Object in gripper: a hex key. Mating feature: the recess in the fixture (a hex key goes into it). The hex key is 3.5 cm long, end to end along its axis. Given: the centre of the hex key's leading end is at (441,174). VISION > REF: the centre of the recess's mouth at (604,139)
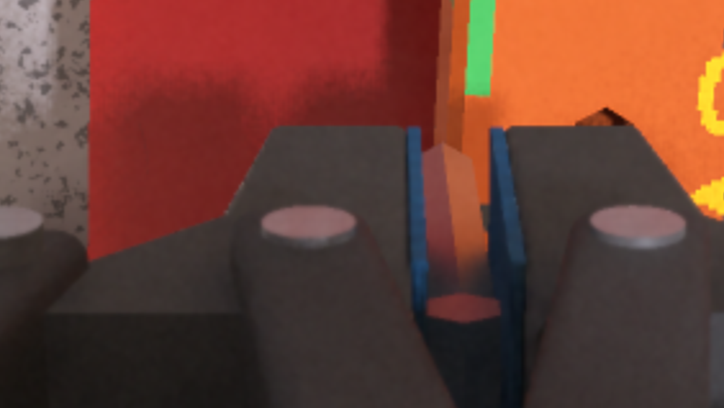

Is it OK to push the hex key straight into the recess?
No. Roll the hex key 2.6° clockwise, as seen from its tail end. Shift the hex key 11.6 mm right and 3.3 mm to the far side. Then slide it straight in.
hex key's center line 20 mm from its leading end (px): (453,270)
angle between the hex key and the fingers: 2.0°
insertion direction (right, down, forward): [0.01, -0.28, 0.96]
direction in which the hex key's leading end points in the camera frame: [0.01, -0.26, 0.96]
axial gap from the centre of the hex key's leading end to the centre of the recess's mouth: 10.5 mm
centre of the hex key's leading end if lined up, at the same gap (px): (618,184)
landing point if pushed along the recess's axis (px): (437,129)
